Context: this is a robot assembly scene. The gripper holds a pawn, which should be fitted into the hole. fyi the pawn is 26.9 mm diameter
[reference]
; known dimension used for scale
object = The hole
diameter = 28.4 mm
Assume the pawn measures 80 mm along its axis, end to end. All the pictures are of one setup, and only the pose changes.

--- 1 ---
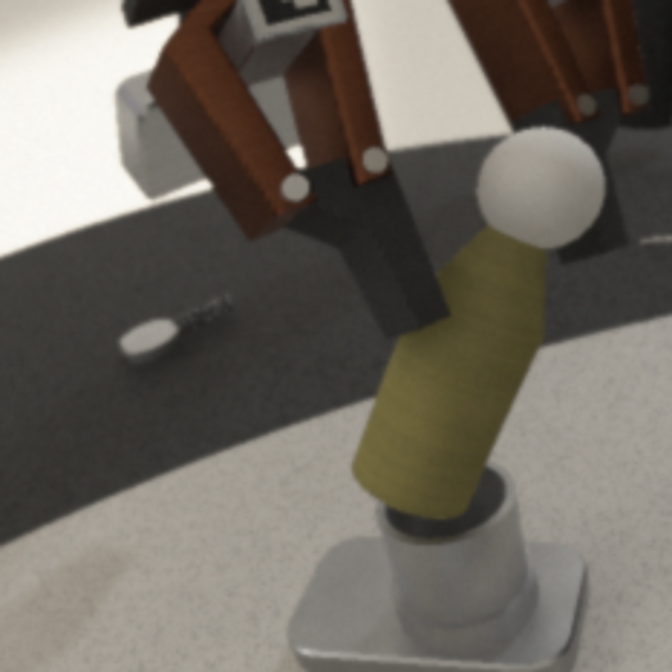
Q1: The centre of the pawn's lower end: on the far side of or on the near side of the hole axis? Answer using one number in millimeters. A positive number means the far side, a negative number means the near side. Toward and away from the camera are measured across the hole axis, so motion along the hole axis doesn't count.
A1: -4.9
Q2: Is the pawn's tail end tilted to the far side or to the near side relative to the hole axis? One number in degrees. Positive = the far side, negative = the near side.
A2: 7

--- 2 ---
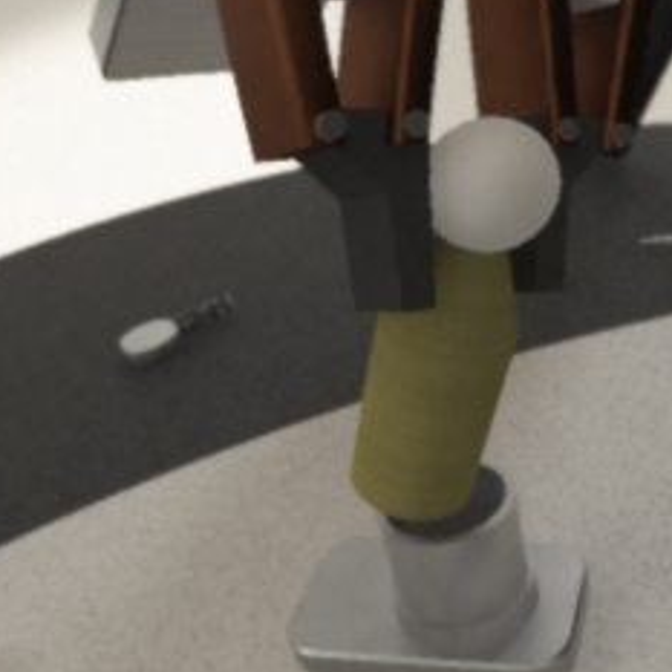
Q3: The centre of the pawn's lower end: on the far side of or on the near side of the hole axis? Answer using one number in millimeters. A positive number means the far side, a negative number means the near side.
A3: -3.2

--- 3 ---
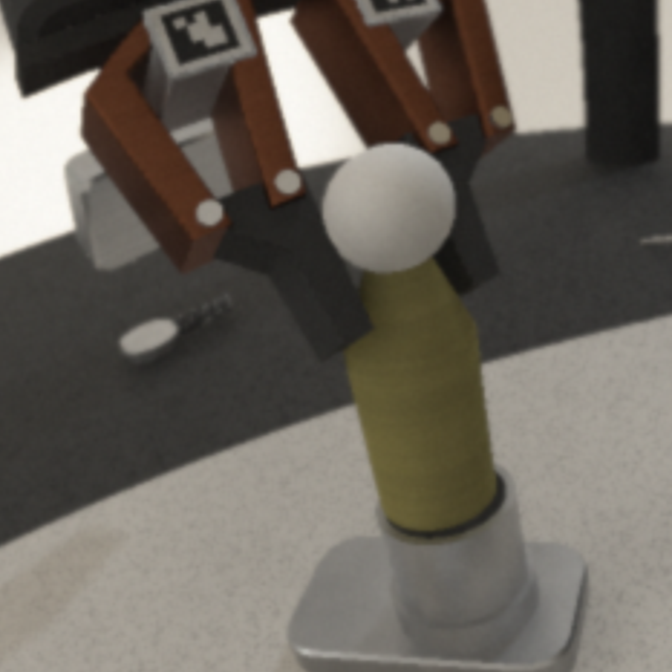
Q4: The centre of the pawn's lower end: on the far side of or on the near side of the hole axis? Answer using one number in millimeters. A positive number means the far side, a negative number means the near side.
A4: 1.6
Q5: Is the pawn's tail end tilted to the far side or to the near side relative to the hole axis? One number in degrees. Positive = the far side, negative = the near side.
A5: -2
